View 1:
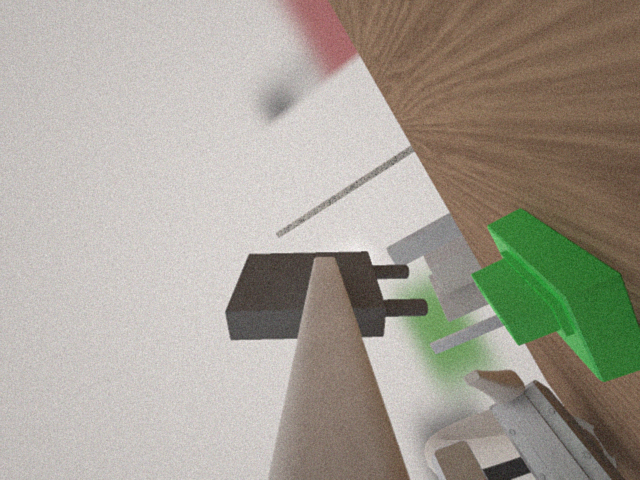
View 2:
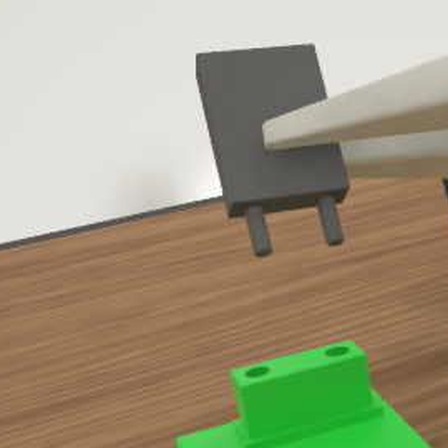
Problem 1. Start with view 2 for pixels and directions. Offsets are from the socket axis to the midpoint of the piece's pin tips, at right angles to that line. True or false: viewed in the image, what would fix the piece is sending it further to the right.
False
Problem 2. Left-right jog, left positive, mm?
6 mm
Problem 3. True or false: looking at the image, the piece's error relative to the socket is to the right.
True
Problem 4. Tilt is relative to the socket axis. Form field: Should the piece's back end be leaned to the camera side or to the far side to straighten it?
The back end should be leaned 34° to the camera side.
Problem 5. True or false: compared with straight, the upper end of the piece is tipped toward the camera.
False
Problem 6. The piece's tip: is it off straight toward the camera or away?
Toward, by 34°.
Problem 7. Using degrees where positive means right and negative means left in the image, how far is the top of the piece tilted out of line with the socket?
-3°
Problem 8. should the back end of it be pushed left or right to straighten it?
right
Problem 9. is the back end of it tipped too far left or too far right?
left
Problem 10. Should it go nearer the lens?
Yes
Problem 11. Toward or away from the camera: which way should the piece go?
Toward the camera
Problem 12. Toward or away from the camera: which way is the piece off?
Away from the camera
